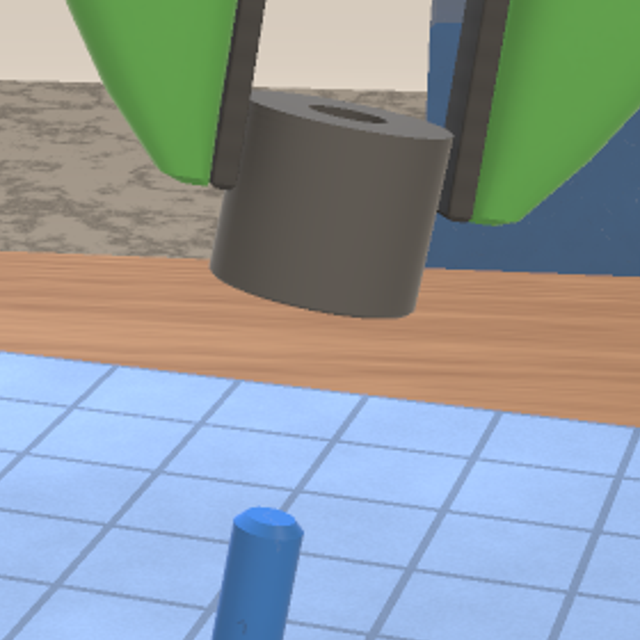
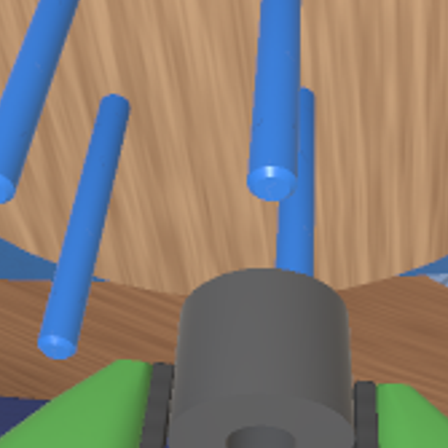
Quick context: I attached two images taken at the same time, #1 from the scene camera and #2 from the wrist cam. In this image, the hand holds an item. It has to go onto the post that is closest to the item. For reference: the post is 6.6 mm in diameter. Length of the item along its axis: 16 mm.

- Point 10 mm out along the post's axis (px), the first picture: (290, 415)
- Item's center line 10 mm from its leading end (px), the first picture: (333, 183)
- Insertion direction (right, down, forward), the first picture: [-0.15, 0.96, 0.25]
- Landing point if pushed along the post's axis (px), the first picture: (268, 512)
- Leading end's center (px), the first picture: (310, 290)
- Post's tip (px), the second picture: (271, 189)
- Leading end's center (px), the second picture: (264, 320)
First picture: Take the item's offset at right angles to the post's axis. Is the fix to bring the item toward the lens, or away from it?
Toward the lens, 1.0 mm.
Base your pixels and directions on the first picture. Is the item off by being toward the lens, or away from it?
Away from the lens, 1.0 mm.
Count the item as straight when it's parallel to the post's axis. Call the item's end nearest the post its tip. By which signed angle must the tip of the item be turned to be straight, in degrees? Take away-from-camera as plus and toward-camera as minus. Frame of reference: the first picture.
+3°
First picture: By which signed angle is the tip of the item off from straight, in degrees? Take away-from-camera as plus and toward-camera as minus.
-3°
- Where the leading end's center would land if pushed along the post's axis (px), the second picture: (272, 183)
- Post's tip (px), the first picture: (270, 516)
